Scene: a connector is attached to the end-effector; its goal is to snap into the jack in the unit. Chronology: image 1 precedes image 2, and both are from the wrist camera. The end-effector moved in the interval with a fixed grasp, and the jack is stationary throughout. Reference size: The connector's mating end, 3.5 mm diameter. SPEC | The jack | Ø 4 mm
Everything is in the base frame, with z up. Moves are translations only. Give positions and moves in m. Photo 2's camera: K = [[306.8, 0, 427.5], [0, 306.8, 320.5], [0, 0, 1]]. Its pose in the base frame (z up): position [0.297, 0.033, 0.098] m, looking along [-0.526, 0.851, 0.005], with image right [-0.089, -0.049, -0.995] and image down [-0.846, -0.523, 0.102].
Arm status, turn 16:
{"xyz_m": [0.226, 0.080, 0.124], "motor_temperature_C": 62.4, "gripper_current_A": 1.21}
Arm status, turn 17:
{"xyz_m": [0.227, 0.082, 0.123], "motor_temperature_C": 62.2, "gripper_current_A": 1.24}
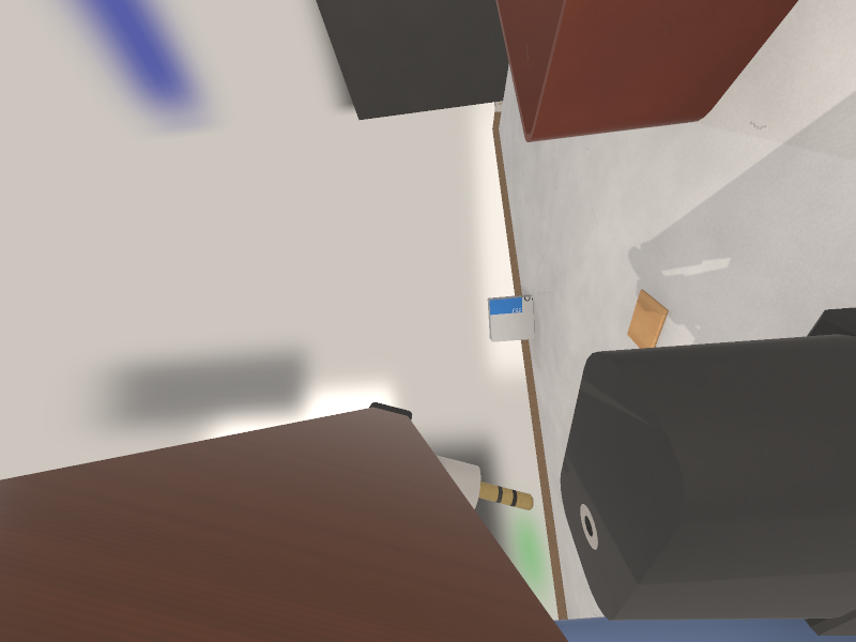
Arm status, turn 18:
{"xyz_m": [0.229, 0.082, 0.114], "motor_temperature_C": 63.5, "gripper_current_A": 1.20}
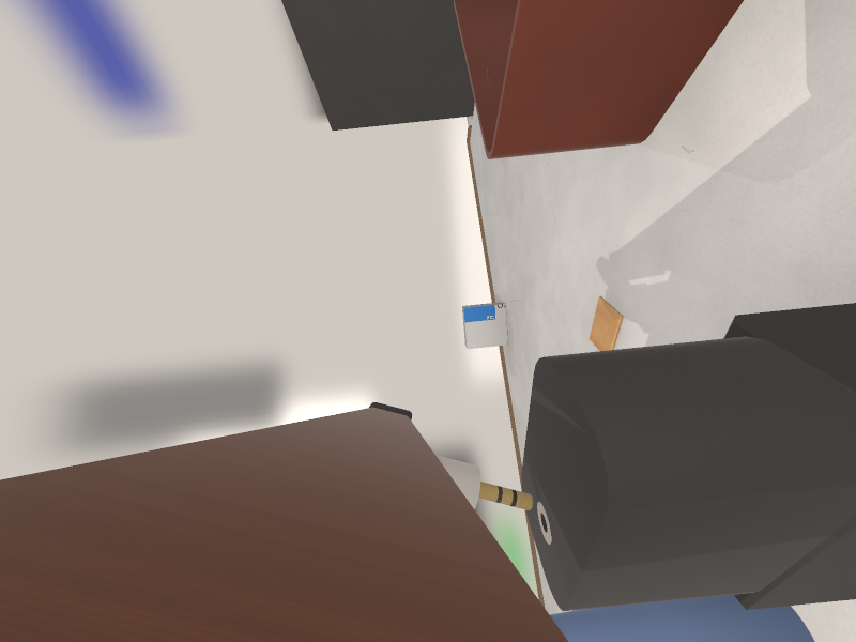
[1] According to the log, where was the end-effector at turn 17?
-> [0.227, 0.082, 0.123]
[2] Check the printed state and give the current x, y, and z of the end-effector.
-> [0.229, 0.082, 0.114]
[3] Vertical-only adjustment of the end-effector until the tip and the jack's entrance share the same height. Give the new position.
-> [0.229, 0.082, 0.112]
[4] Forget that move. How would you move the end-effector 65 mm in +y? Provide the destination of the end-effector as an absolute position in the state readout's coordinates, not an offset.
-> [0.229, 0.147, 0.114]
